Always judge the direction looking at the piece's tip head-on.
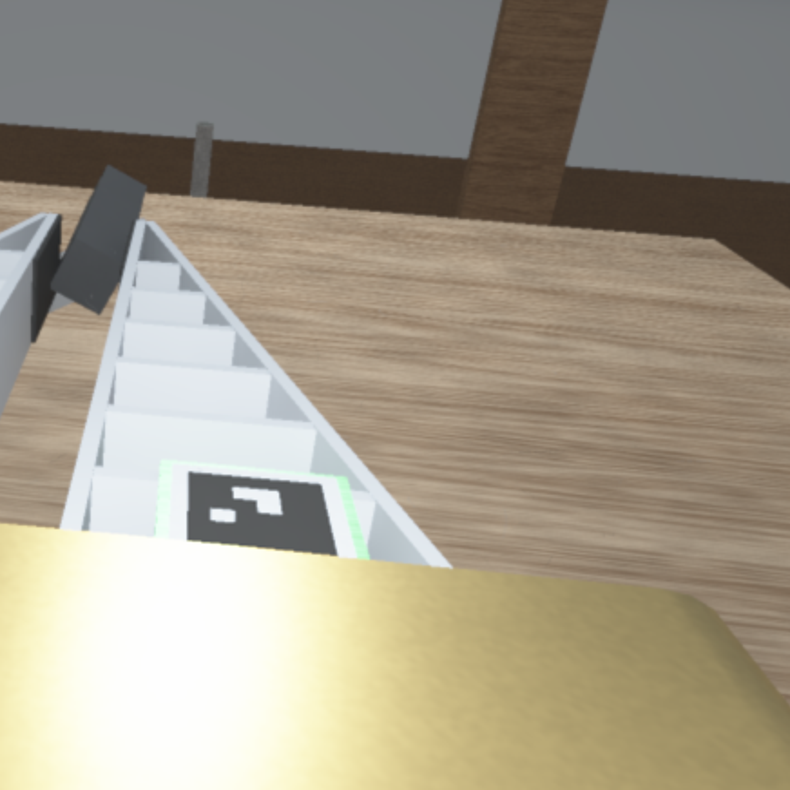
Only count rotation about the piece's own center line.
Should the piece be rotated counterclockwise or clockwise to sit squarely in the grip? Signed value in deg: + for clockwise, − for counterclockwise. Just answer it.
+25
